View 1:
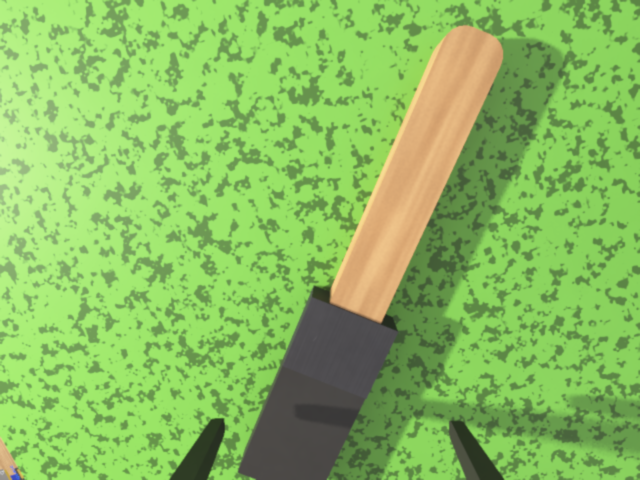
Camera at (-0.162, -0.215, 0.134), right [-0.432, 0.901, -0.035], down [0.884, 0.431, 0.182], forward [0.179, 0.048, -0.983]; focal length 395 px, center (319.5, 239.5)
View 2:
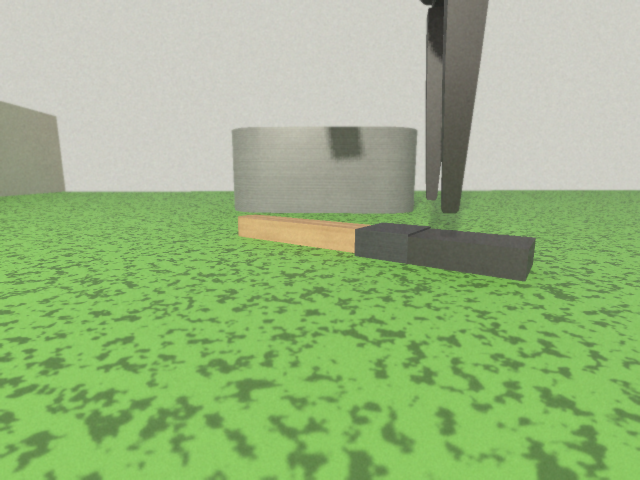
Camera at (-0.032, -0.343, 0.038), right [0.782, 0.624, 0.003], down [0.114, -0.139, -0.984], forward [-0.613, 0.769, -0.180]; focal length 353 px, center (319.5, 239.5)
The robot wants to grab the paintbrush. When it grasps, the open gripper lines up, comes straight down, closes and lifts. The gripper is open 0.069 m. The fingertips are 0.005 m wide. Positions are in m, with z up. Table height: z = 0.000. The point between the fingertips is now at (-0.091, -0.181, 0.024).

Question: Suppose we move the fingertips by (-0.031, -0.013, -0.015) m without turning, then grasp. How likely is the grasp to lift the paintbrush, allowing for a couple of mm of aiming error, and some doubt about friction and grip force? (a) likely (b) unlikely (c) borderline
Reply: c

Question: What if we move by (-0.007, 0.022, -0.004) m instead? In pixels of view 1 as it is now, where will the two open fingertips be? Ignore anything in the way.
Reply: (298, 424) and (517, 426)

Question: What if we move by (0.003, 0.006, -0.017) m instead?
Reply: (249, 407) and (445, 409)

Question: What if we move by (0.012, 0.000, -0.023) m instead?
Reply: (229, 410) and (415, 411)

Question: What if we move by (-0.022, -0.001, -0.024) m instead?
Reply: (264, 332) and (458, 333)

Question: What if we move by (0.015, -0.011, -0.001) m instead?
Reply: (176, 448) and (394, 451)
